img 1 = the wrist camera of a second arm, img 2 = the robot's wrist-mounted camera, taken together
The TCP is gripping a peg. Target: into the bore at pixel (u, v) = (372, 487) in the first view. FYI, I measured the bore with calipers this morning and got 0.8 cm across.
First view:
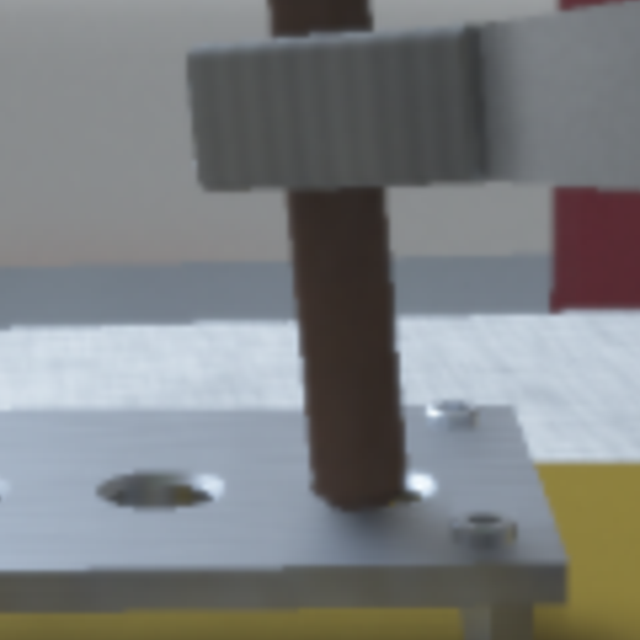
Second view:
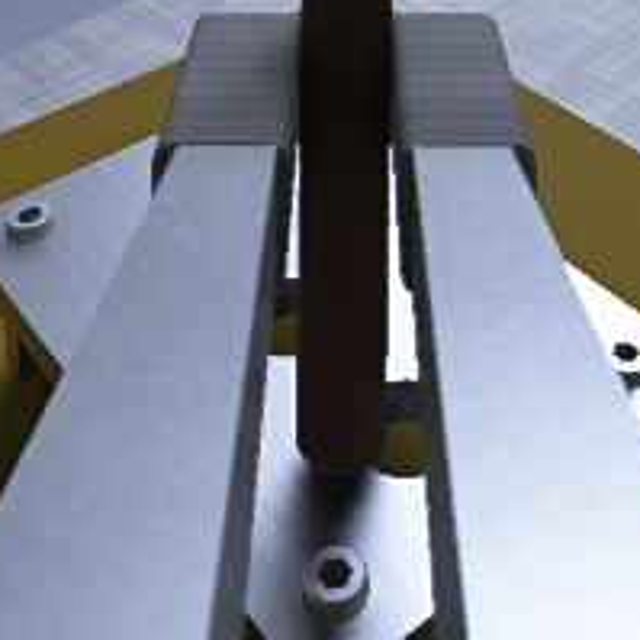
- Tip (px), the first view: (362, 504)
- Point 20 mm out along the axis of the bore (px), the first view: (370, 221)
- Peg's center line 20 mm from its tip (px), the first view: (338, 226)
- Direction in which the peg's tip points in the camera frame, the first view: [0.07, 0.95, 0.30]
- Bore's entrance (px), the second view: (406, 426)
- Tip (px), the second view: (341, 453)
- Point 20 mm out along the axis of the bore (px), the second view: (398, 191)
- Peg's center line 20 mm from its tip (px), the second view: (344, 192)
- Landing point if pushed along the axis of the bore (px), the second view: (341, 458)
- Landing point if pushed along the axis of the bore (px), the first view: (362, 510)
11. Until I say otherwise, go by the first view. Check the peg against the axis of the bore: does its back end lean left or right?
Left
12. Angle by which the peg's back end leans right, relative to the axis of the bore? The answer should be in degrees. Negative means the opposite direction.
-4
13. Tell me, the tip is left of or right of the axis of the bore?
Left
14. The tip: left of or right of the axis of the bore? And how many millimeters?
0.8 mm left
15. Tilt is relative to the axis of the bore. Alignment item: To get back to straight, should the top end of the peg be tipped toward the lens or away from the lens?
The top end should be tipped 6° toward the lens.
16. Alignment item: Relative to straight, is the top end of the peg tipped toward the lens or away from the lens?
The top end is tipped 6° away from the lens.
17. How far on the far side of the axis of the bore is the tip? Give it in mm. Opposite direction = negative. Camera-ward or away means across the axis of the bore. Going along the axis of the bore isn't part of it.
-5.8
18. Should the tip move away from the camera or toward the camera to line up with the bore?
Away
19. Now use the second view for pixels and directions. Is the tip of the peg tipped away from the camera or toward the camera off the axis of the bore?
Toward
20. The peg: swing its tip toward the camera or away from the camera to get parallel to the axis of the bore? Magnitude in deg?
7 degrees away
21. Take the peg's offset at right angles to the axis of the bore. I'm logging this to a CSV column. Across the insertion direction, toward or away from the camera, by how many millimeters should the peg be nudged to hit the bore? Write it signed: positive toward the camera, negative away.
-2.7
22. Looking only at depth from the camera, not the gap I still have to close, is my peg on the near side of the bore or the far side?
It's on the near side.
